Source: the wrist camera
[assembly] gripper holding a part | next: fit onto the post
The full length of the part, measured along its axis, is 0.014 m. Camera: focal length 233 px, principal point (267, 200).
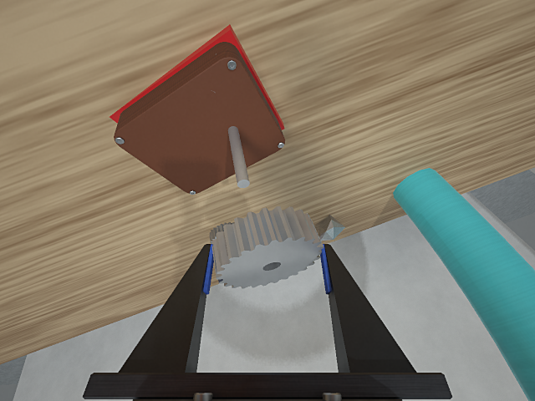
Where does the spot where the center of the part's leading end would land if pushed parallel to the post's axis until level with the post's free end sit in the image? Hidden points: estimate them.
(249, 173)

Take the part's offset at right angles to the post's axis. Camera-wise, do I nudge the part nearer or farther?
farther

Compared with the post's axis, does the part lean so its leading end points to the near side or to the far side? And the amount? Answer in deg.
0°

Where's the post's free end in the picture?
(243, 183)

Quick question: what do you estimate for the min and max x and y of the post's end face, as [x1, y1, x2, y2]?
[237, 179, 249, 188]

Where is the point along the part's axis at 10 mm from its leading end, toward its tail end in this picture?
(269, 257)

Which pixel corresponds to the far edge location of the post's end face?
(244, 187)

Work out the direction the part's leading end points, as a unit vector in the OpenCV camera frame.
[-0.25, -0.77, 0.59]

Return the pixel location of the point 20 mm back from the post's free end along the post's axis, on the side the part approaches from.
(248, 210)
